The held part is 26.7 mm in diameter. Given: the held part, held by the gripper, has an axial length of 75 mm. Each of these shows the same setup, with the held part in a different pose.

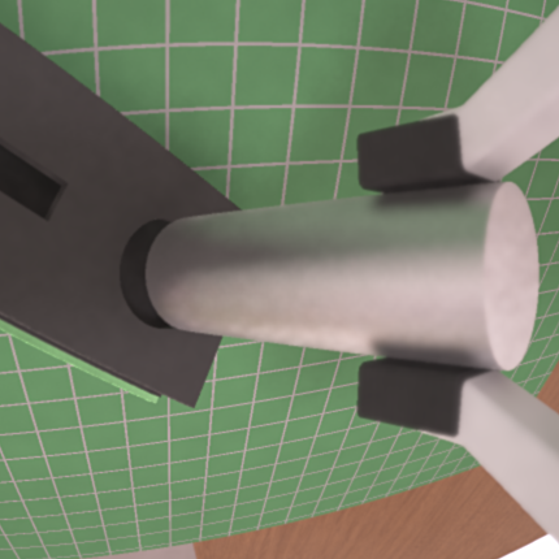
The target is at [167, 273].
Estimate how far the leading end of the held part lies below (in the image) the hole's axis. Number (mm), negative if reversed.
0.1
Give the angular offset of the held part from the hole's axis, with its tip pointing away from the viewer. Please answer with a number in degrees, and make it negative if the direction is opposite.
0
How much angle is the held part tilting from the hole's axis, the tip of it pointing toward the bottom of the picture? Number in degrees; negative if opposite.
0
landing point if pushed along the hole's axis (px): [167, 274]

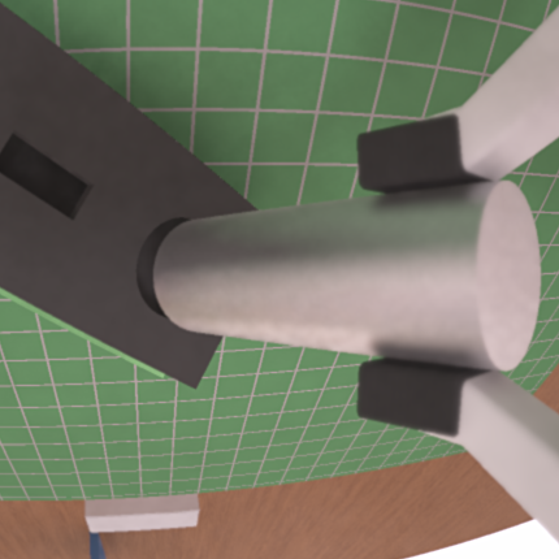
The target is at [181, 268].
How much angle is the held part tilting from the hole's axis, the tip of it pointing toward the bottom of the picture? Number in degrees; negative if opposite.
8
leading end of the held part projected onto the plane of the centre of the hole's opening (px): [161, 265]

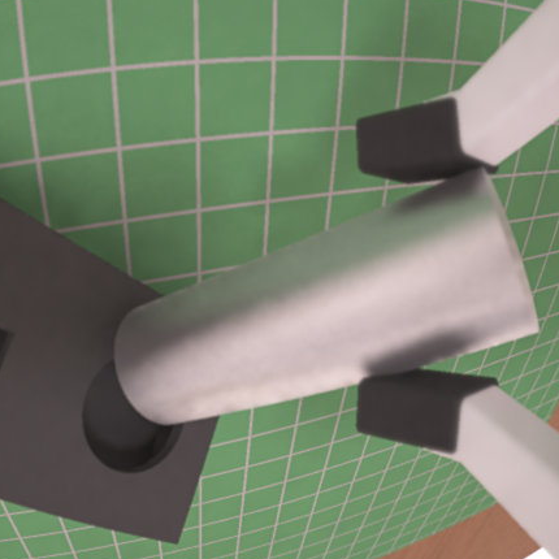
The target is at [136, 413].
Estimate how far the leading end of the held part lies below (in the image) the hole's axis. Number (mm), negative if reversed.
-11.8
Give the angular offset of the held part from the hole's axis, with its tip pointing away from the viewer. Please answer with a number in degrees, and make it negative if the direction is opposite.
-8
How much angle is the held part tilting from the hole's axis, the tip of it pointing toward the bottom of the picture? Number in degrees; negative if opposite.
16
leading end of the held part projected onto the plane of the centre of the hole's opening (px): [143, 362]

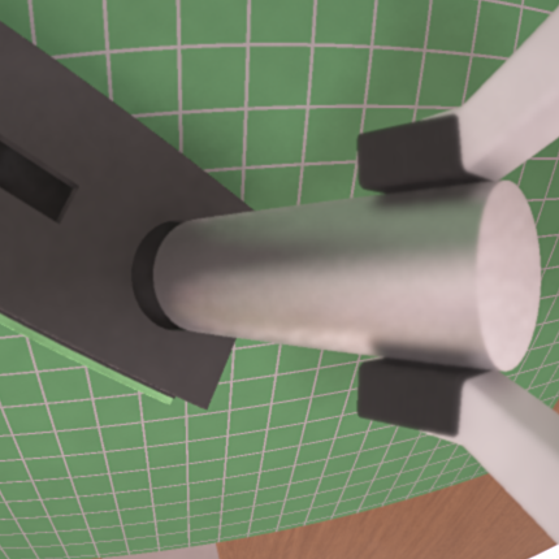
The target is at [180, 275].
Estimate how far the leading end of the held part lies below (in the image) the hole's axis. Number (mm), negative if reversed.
0.0
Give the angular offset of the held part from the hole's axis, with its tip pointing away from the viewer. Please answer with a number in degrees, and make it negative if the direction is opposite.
0
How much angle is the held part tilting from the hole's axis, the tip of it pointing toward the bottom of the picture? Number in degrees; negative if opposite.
0
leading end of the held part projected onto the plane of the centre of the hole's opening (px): [180, 275]

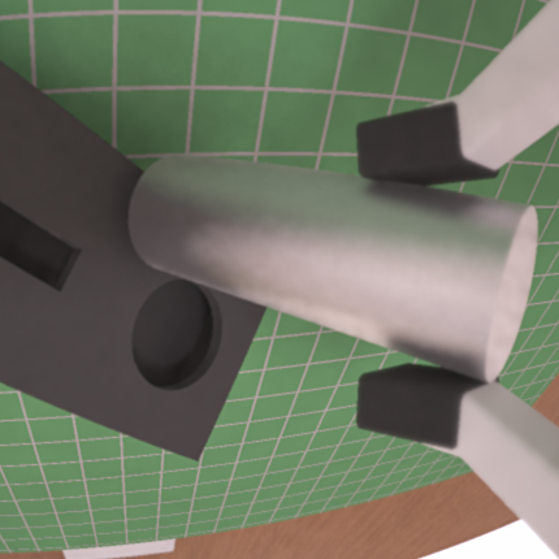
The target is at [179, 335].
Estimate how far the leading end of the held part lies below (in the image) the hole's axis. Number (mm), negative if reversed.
-28.3
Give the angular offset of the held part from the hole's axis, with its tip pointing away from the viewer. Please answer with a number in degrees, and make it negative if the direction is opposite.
-7
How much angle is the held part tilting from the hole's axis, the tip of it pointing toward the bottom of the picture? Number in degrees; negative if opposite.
-7
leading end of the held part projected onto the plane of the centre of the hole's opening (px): [163, 212]
